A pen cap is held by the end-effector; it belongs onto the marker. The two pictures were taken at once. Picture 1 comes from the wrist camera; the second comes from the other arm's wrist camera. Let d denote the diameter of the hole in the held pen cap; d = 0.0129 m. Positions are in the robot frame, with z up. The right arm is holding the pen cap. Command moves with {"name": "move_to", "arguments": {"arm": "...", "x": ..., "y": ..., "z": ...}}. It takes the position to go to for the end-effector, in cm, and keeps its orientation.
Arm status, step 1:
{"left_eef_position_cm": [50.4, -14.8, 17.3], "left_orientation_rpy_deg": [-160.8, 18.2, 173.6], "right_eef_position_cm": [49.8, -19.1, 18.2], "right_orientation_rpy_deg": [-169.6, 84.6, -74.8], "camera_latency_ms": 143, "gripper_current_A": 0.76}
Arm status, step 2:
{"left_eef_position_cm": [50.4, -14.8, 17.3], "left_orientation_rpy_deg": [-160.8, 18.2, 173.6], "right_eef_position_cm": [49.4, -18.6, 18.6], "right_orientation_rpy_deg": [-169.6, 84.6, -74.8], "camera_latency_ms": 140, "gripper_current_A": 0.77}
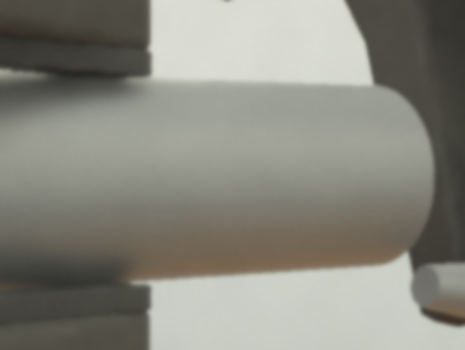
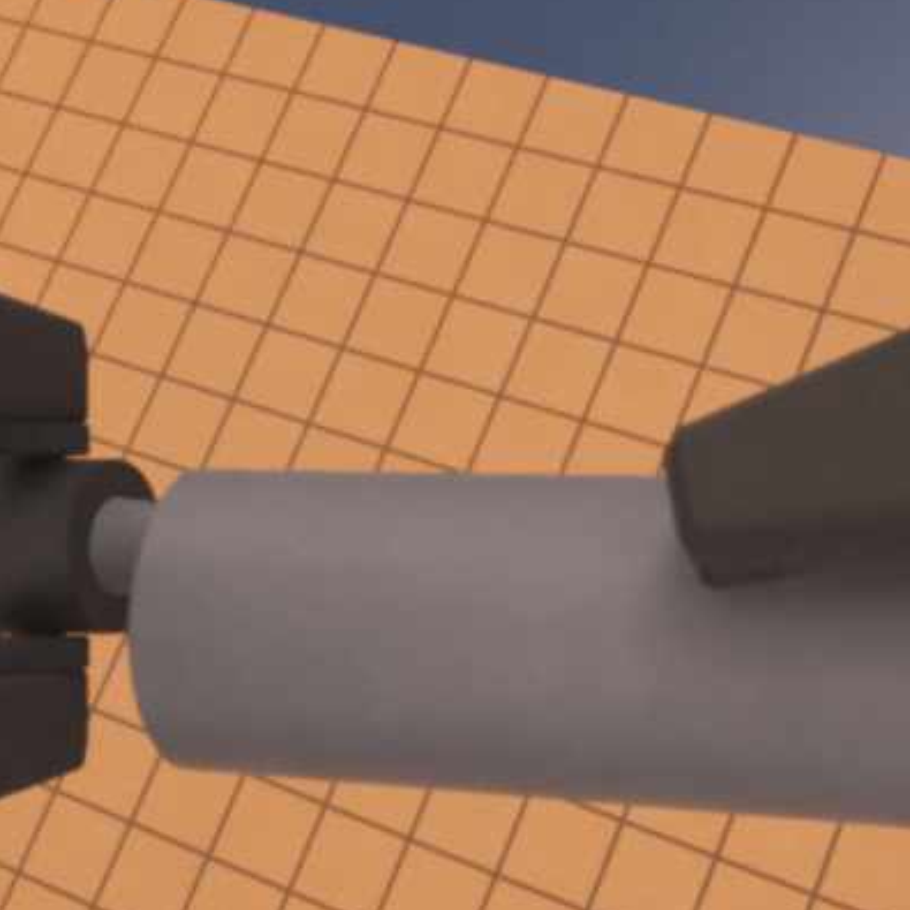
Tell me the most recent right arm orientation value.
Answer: [-169.6, 84.6, -74.8]
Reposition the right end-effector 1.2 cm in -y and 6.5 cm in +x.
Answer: {"name": "move_to", "arguments": {"arm": "right", "x": 55.9, "y": -19.8, "z": 18.6}}
